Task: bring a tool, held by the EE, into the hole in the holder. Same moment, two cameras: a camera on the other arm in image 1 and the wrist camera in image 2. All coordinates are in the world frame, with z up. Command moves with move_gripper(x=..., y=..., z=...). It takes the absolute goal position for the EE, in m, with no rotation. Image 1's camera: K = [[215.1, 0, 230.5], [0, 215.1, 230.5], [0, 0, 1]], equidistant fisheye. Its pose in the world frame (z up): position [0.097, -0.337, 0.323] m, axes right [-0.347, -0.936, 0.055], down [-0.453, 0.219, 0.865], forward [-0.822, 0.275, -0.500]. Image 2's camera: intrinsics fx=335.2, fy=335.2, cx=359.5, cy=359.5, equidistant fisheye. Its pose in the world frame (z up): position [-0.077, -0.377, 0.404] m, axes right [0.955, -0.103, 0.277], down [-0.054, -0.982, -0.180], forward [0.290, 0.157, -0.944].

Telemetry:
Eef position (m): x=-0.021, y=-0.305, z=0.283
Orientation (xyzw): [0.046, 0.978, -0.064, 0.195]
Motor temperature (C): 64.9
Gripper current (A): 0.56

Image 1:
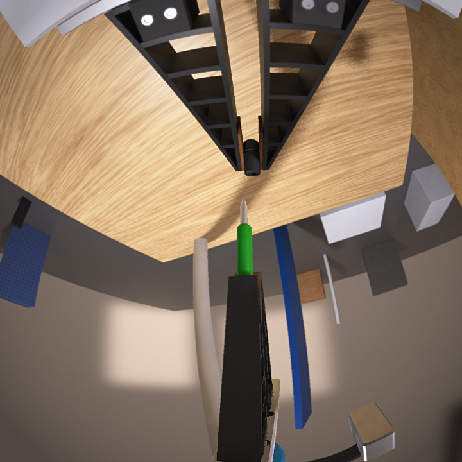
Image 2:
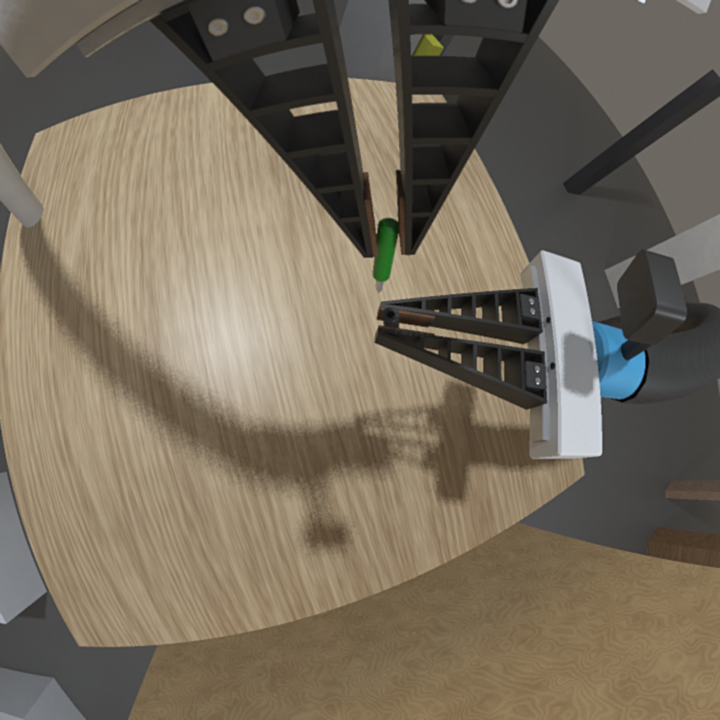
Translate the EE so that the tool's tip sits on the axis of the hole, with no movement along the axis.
move_gripper(x=-0.017, y=-0.313, z=0.286)
